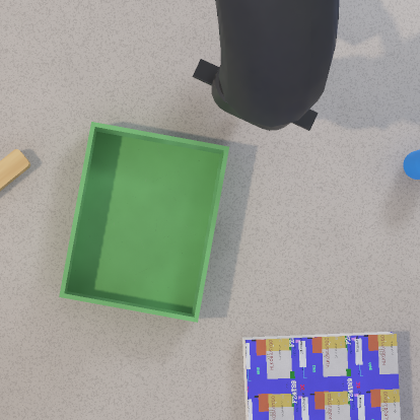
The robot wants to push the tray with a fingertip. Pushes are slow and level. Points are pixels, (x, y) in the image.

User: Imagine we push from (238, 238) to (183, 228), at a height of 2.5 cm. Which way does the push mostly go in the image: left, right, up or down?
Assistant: left

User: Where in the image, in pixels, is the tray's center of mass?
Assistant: (144, 222)

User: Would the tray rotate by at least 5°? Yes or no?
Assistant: No
